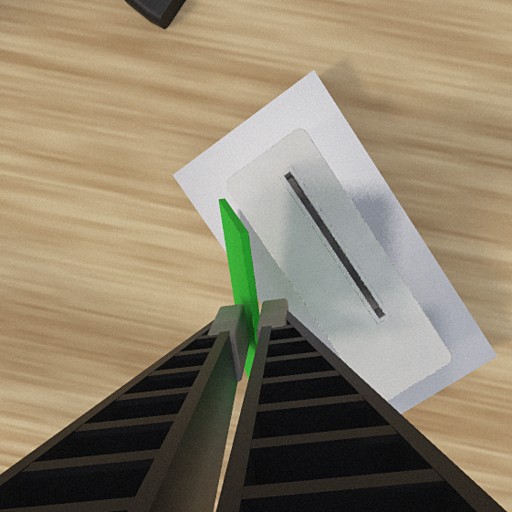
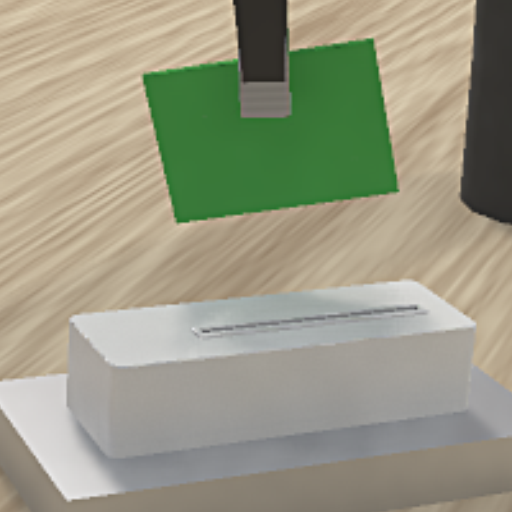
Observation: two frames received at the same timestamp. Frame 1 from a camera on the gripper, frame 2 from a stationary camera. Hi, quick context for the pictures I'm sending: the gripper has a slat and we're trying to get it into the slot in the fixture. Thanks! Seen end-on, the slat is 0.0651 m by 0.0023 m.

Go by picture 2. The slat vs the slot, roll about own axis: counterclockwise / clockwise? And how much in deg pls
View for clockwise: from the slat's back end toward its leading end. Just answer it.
27° clockwise
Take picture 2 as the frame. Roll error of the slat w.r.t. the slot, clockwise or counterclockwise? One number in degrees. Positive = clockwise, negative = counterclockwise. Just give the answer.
27
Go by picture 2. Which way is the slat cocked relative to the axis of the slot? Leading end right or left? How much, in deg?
13° right
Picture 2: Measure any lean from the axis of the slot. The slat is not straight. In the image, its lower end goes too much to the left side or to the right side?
right
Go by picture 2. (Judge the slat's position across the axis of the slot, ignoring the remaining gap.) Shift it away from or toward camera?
Toward
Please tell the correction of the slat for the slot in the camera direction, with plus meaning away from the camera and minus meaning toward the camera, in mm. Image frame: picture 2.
-37.8 mm
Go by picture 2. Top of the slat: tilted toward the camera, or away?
Toward
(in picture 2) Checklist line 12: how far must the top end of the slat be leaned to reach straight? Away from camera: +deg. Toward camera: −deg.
13°
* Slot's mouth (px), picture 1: (335, 246)
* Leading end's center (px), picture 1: (235, 288)
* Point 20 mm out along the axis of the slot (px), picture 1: (338, 249)
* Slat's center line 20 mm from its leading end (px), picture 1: (244, 308)
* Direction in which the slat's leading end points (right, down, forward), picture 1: [-0.17, -0.38, 0.91]
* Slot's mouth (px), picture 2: (312, 318)
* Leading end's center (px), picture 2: (286, 206)
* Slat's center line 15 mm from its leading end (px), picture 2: (277, 162)
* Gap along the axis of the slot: 18.7 mm
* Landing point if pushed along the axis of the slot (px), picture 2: (282, 267)
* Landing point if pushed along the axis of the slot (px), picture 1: (240, 282)
